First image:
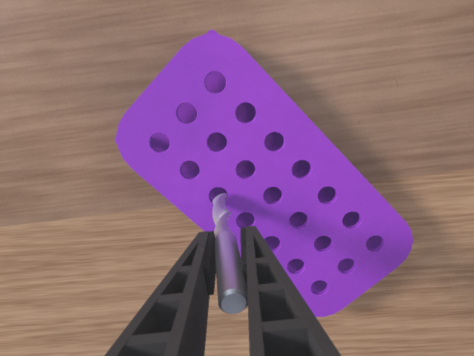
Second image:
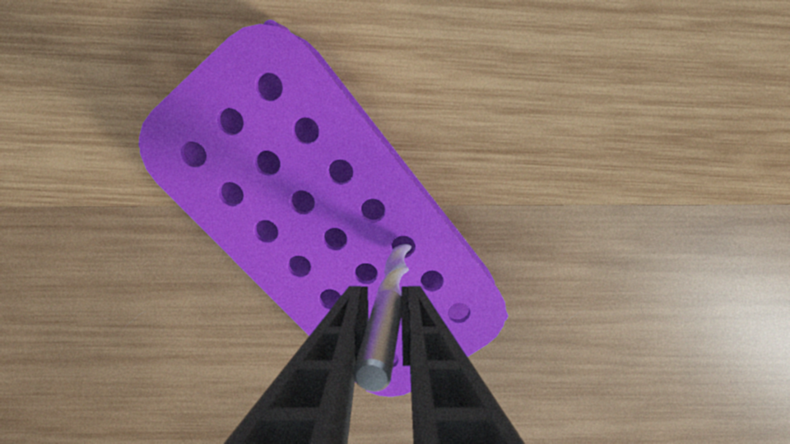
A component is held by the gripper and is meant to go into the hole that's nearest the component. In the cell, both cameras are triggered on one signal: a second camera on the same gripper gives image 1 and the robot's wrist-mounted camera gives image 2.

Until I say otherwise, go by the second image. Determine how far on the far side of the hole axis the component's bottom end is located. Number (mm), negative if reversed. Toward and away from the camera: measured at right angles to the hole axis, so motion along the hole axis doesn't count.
-0.1

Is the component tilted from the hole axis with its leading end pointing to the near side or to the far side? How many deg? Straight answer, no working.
Far side, 2 degrees

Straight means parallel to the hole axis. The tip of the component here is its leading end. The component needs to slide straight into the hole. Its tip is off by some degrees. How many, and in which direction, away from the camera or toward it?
2 degrees, away from the camera.
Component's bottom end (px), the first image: [220, 198]
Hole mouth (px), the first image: [218, 196]
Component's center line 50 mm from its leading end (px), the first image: [228, 263]
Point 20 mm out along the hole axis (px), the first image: [215, 215]
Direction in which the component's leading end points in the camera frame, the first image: [-0.10, -0.32, 0.94]
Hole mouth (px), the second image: [403, 246]
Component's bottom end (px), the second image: [401, 249]
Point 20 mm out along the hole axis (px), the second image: [404, 271]
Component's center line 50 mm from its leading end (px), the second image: [382, 328]
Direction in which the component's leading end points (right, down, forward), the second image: [0.10, -0.30, 0.95]
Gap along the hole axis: 2.7 mm
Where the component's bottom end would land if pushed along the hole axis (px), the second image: [400, 246]
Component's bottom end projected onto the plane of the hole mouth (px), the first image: [220, 196]
